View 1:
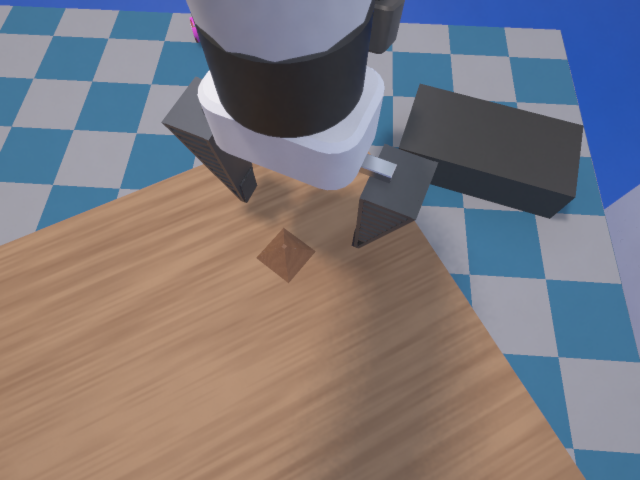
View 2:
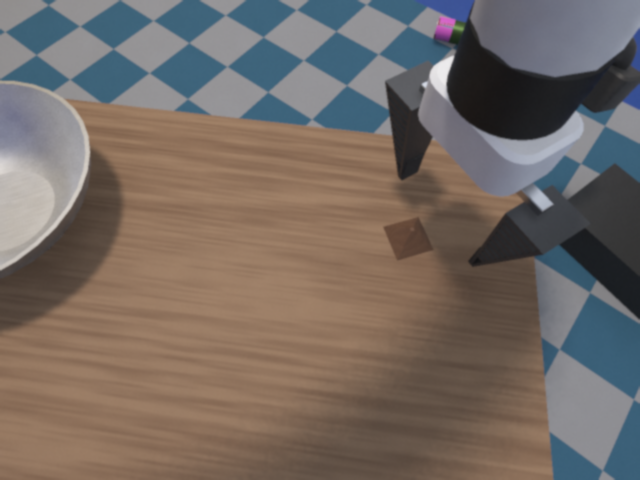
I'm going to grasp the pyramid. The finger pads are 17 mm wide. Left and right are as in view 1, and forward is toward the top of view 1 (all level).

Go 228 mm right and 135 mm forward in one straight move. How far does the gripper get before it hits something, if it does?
About 75 mm
